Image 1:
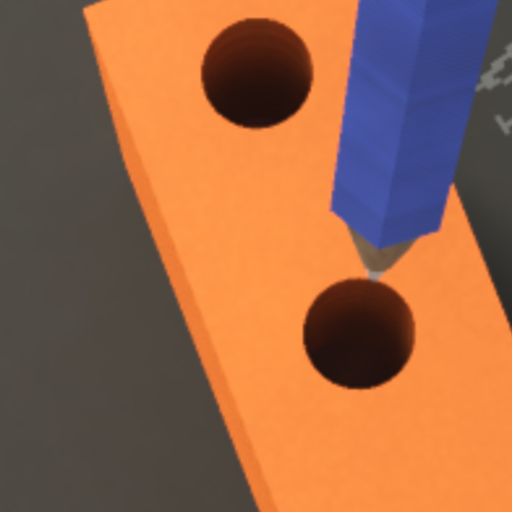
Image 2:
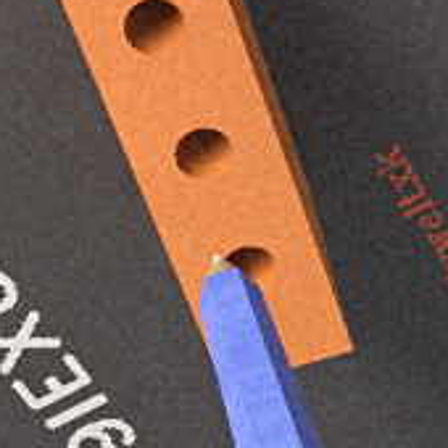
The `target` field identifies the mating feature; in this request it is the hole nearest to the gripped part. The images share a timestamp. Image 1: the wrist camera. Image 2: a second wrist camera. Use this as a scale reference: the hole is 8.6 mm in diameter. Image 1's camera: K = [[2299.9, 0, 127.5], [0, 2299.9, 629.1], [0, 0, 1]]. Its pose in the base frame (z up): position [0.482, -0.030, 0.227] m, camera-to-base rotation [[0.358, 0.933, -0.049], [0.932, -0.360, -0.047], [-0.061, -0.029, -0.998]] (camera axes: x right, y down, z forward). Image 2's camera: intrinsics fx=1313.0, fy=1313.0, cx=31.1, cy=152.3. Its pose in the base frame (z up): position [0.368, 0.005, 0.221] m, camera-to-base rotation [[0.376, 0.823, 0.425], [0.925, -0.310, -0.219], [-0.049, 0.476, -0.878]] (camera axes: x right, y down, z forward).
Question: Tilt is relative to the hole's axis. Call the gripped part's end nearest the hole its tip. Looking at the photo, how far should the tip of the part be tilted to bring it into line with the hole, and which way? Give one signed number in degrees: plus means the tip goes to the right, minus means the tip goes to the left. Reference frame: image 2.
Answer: 4°
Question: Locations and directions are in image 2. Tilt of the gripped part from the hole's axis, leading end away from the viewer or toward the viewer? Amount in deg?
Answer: Away, 12°
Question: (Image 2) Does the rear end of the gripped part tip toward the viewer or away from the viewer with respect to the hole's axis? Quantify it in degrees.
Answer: Toward, 12°
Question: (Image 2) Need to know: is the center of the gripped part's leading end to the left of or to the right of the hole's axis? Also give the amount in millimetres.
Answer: Left, 0.2 mm
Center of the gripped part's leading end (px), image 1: x=374, y=275
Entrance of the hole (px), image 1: x=359, y=333
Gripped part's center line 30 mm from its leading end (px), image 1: x=418, y=49
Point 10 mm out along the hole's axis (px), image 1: x=364, y=311
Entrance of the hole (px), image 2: x=204, y=154
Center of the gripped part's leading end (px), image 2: x=217, y=257
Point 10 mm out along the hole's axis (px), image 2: x=208, y=188
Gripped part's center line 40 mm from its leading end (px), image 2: x=263, y=402
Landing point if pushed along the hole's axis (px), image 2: x=203, y=157
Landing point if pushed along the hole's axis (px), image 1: x=357, y=340
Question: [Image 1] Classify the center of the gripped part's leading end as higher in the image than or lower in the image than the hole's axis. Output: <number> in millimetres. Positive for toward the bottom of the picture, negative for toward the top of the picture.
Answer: 0.5
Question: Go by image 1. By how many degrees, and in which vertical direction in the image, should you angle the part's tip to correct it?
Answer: 12° up
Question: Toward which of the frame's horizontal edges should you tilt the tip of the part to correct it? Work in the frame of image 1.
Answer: Toward the top edge
